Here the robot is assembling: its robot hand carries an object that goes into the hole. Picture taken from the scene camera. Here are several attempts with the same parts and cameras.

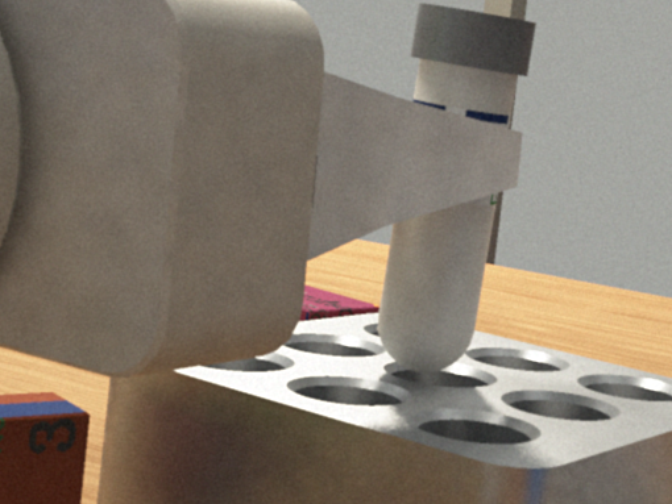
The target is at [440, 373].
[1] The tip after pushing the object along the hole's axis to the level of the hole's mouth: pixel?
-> [418, 372]

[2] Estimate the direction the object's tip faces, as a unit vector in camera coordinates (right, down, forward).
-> [-0.17, 0.98, 0.08]

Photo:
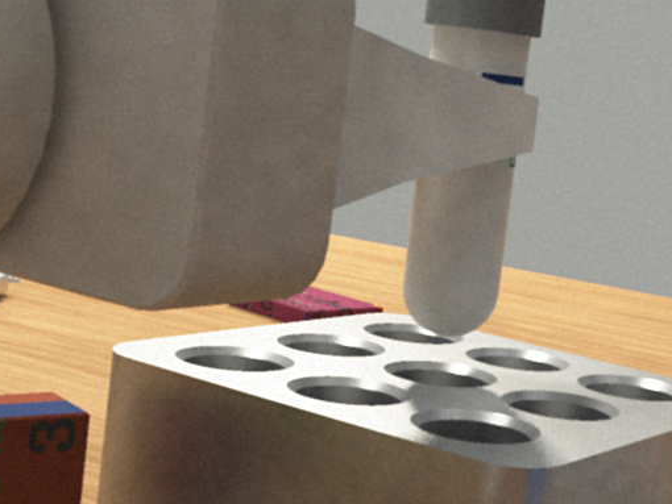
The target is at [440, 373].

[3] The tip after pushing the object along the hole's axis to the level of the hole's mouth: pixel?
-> [440, 373]

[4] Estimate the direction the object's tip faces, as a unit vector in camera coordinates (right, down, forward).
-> [-0.13, 0.99, 0.08]

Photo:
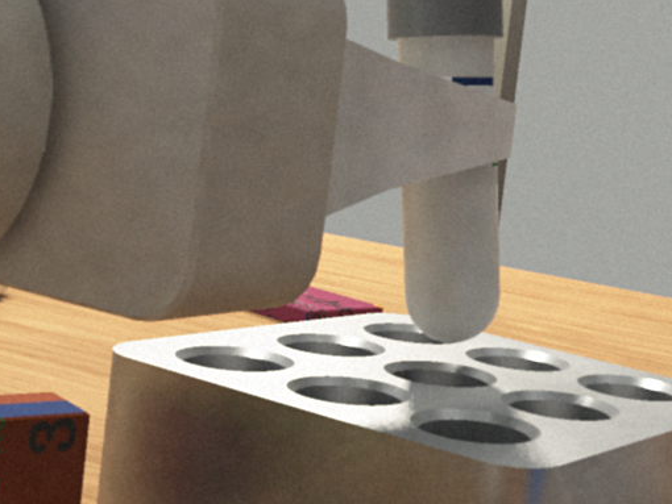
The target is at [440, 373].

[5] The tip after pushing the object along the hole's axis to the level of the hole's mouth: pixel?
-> [450, 371]

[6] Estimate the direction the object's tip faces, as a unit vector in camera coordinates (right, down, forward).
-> [0.02, 1.00, 0.05]

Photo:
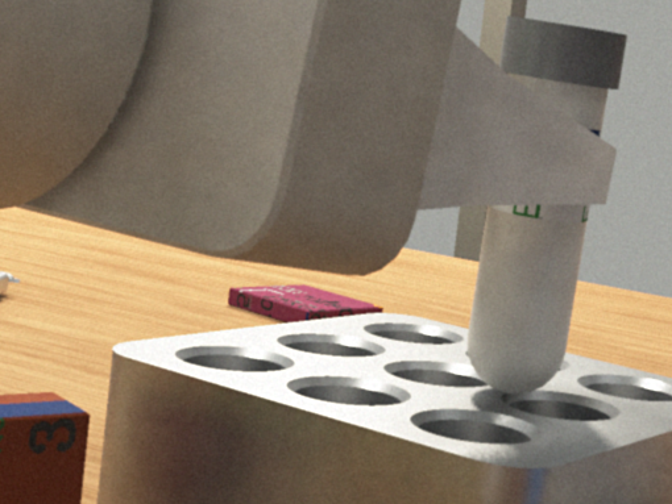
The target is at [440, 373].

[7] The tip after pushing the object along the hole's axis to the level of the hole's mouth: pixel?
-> [509, 392]

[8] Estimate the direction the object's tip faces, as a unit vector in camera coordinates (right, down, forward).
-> [-0.16, 0.98, 0.09]

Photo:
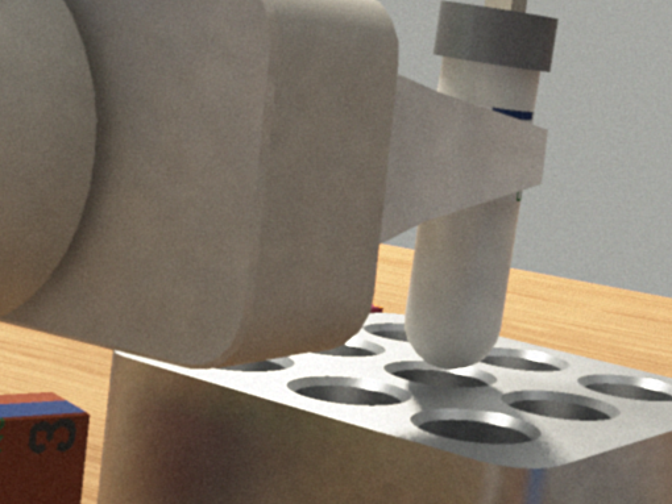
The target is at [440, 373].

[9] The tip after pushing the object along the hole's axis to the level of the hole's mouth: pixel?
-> [445, 376]

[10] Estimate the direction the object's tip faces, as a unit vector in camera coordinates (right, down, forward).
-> [-0.15, 0.98, 0.09]

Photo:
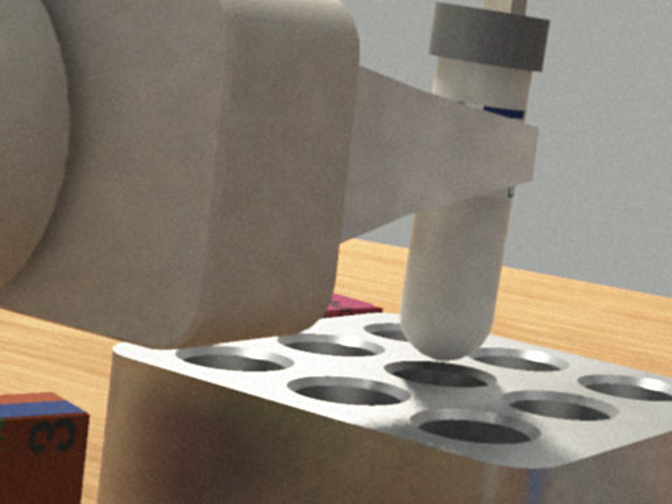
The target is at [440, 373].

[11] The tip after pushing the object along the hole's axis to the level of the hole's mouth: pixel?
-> [439, 366]

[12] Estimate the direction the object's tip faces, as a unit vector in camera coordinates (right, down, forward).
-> [-0.16, 0.98, 0.10]

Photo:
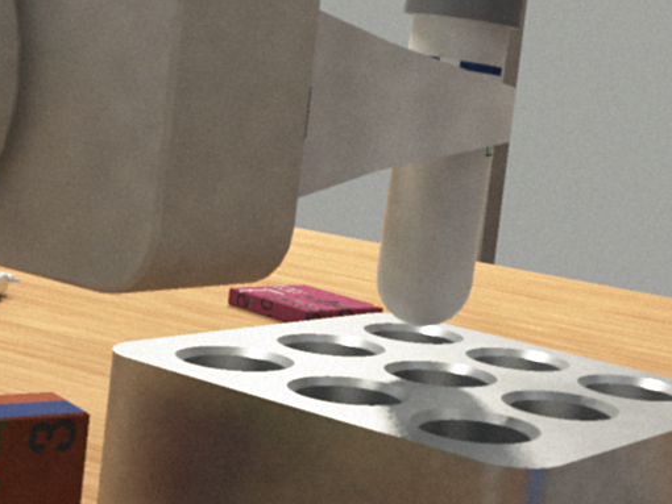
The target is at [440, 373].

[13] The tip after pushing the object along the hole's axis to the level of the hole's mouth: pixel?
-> [412, 370]

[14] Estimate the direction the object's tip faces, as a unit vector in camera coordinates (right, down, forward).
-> [-0.15, 0.99, 0.04]
